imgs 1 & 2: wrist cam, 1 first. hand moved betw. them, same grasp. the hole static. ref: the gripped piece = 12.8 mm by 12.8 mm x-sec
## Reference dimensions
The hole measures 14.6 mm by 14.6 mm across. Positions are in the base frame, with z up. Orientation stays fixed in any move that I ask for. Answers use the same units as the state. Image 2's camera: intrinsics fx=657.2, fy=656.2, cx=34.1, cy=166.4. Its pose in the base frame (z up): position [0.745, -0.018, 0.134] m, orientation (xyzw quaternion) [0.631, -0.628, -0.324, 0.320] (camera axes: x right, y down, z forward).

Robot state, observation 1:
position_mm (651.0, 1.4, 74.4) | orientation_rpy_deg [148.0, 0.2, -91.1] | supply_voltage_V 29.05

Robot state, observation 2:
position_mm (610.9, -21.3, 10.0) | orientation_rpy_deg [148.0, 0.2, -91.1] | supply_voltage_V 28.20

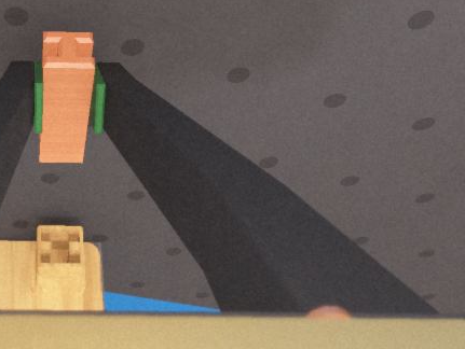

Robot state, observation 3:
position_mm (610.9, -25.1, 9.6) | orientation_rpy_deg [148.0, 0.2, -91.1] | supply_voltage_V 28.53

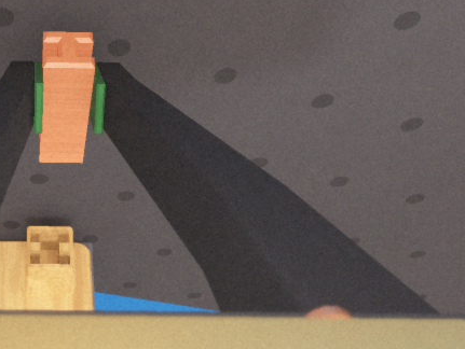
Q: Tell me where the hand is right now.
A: (610.9, -25.1, 9.6)
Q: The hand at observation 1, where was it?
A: (651.0, 1.4, 74.4)
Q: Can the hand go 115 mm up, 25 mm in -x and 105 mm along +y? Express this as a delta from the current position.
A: (-25.0, 105.0, 115.0)
